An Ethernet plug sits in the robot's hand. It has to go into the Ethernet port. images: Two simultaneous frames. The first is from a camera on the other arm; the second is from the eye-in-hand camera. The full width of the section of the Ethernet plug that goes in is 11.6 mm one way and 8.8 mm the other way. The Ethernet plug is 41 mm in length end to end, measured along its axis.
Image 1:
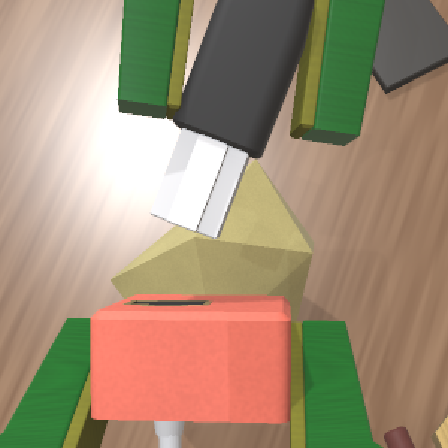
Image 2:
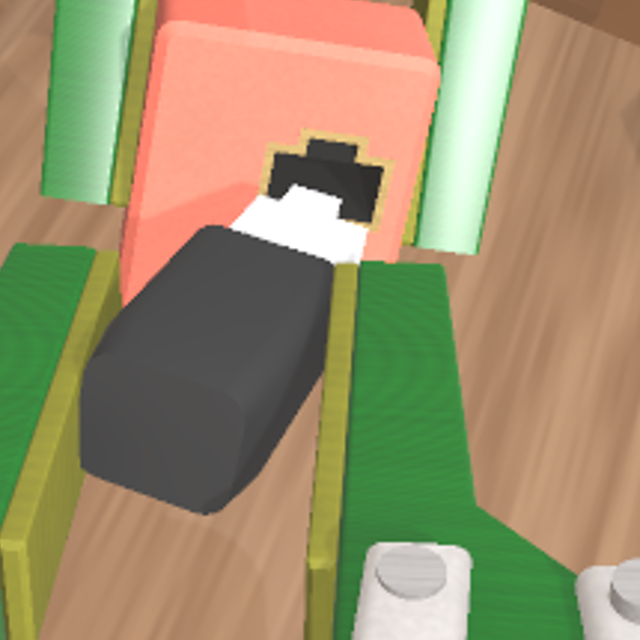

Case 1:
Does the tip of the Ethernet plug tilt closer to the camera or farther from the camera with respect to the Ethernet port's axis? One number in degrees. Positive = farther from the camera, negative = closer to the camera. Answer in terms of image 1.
+4.4

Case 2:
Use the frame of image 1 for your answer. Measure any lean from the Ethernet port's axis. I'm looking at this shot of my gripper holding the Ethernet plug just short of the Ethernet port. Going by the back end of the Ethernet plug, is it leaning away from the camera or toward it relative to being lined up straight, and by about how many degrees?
Toward the camera, 4.4°

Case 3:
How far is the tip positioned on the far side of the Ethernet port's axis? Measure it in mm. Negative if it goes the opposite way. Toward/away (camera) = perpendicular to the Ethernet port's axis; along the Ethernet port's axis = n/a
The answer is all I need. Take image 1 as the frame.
-0.5

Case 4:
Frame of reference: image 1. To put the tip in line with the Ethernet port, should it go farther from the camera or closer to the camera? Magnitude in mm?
Farther, 0.5 mm

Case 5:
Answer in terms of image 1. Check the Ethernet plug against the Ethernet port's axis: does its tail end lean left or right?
Right
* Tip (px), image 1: [184, 226]
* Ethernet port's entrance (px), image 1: [169, 302]
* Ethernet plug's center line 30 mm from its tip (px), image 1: [250, 55]
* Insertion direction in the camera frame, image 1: [0.00, 1.00, 0.06]
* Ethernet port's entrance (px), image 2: [323, 187]
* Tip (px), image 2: [307, 239]
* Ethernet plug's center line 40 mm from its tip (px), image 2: [160, 429]
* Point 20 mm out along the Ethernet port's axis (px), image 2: [339, 279]
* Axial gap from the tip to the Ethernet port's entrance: 12.8 mm
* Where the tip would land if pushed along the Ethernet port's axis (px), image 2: [300, 183]
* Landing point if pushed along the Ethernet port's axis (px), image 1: [184, 302]
